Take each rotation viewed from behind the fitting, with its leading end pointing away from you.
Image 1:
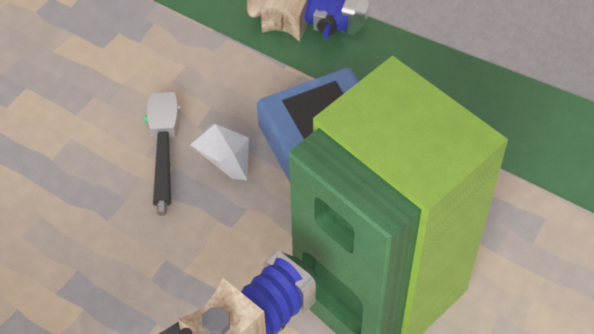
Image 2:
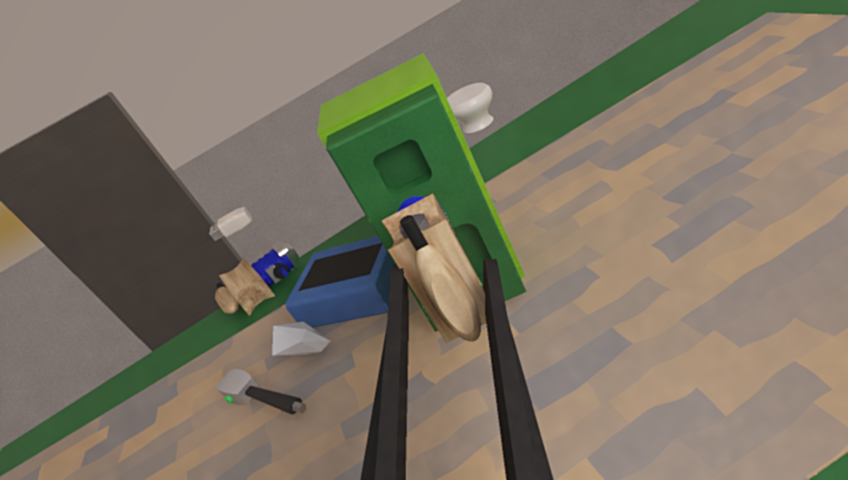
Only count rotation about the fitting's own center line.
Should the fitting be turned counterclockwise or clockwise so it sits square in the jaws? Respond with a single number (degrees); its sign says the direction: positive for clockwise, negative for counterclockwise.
+22.9
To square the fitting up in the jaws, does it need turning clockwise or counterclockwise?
clockwise
